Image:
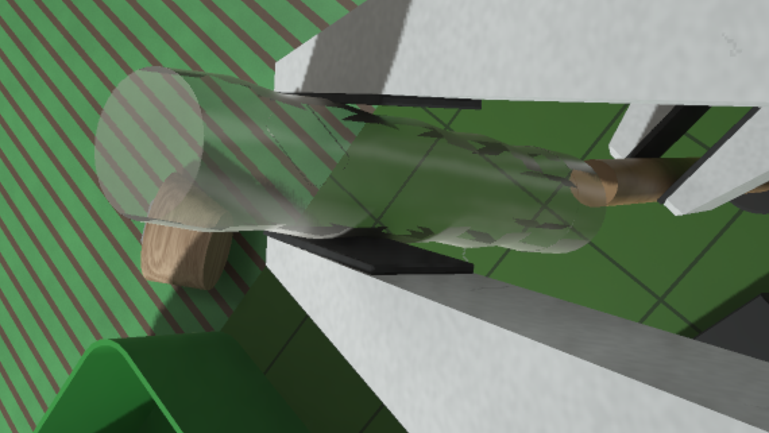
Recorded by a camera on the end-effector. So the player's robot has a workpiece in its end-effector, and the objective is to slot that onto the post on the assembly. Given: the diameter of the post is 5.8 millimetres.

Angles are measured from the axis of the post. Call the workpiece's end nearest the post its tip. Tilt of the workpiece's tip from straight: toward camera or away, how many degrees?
Away, 4°
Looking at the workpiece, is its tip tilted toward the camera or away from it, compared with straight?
away
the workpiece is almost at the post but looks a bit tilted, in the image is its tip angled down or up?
its tip is angled down.
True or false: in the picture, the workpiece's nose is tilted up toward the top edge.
False
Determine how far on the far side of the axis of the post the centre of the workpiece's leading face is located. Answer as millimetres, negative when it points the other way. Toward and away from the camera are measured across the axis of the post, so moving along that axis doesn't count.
+1.8
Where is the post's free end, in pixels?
[593, 183]
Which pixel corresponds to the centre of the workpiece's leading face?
[555, 202]
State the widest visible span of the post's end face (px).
49
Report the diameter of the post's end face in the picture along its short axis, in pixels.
46
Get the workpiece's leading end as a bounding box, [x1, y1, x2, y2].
[506, 153, 607, 253]
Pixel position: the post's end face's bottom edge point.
[596, 207]
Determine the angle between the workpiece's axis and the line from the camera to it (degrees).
23
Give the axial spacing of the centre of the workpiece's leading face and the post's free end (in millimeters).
6.5
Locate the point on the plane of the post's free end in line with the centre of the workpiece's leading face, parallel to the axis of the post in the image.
[580, 200]
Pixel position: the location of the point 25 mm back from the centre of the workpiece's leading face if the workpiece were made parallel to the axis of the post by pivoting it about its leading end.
[436, 212]
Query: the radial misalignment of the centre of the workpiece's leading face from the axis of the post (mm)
2.7
